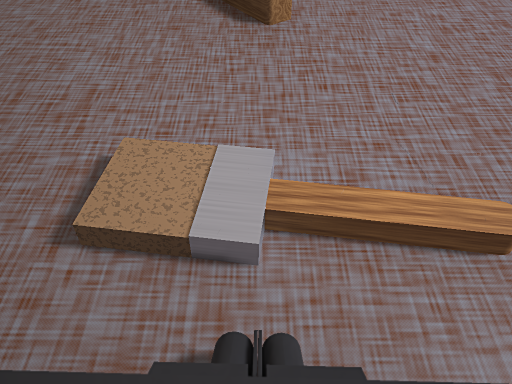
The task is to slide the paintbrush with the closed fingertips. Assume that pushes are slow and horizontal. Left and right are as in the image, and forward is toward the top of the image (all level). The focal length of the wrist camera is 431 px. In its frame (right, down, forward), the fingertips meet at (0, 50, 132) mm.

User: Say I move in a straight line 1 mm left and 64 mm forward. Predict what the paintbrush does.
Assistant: It slides along with almost no turn.

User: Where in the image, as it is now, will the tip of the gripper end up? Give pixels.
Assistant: (254, 204)

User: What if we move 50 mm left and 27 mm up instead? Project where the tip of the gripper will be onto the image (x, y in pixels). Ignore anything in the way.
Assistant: (67, 307)

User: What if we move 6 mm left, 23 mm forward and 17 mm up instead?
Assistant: (239, 259)

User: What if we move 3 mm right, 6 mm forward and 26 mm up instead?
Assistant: (270, 288)

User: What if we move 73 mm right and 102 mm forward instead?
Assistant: (408, 147)
